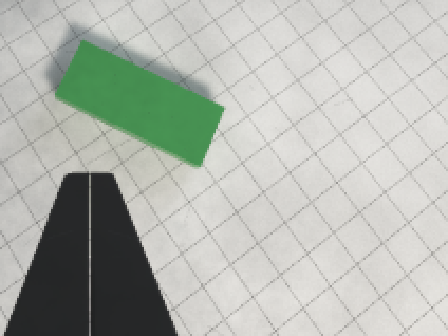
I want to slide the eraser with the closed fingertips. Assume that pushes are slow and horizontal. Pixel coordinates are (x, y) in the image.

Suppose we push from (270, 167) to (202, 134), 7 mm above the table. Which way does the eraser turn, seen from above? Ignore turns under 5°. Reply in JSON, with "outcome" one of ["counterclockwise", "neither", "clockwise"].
{"outcome": "neither"}
